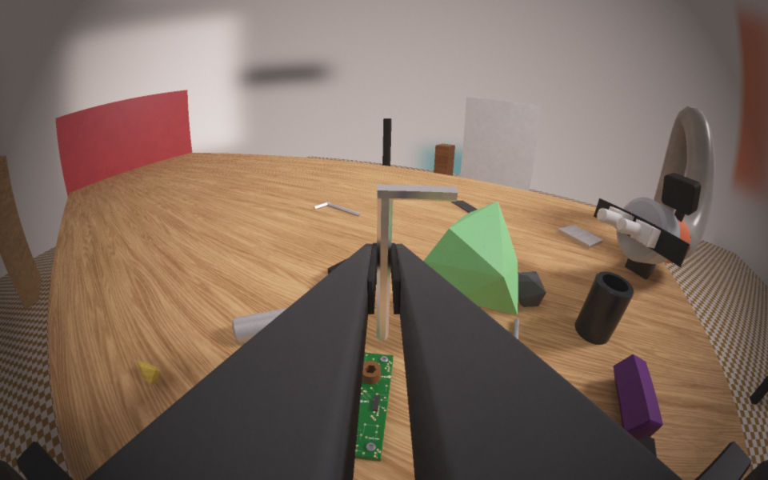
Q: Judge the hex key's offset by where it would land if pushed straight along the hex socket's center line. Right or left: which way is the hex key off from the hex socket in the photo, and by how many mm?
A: Right, 6.2 mm
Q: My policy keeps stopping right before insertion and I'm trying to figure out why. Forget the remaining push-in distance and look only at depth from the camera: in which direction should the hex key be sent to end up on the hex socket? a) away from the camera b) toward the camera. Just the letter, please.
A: a
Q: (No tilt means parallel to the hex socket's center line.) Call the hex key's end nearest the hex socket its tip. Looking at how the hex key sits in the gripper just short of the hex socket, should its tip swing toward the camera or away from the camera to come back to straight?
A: Its tip should swing 2° toward the camera.
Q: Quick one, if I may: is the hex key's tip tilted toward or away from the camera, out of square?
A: Away
